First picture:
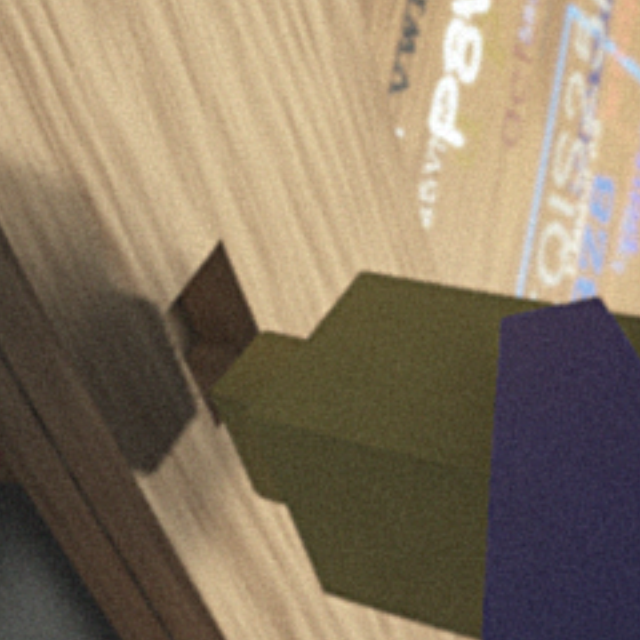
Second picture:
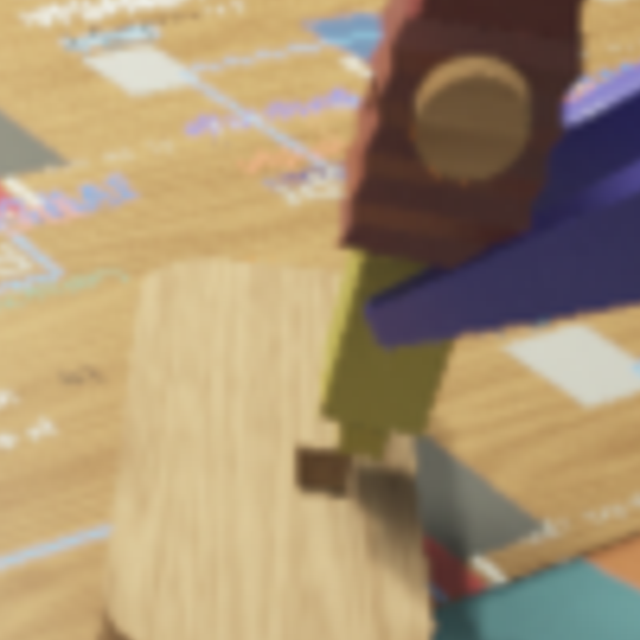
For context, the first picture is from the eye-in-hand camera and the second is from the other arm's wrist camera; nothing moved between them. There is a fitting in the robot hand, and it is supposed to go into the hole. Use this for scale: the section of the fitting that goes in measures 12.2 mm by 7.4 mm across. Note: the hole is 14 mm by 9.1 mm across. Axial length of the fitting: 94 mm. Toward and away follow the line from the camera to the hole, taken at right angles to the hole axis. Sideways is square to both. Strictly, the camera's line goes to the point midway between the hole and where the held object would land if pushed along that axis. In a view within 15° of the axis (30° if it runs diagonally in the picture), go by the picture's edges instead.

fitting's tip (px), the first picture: (257, 413)
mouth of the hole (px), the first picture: (219, 336)
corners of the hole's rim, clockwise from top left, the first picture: (221, 237), (270, 354), (217, 431), (162, 314)
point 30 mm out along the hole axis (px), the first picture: (558, 400)
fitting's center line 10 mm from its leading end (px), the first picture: (361, 440)
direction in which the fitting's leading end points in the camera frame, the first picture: [-0.79, -0.03, 0.61]
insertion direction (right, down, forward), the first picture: [-0.83, -0.03, 0.55]
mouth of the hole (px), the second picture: (325, 471)
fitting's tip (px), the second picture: (359, 435)
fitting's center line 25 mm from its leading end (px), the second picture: (401, 295)
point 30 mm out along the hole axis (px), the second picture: (361, 300)
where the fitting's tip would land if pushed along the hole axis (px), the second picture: (353, 463)
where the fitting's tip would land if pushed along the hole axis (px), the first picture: (204, 401)

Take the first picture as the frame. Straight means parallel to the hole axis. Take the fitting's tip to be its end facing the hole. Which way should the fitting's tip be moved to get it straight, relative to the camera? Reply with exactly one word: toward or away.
toward

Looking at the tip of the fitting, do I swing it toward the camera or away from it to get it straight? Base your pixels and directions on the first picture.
Toward

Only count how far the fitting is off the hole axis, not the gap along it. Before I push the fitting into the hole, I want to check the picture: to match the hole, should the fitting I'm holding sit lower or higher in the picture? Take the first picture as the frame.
higher

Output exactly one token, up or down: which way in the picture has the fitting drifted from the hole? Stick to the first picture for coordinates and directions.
down

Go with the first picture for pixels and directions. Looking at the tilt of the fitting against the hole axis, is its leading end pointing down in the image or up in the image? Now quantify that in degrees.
1.3° up

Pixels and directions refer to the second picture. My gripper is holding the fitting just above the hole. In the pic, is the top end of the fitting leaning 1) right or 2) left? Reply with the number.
1

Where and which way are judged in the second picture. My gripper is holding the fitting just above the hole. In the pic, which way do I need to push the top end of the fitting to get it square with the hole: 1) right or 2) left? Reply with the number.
2
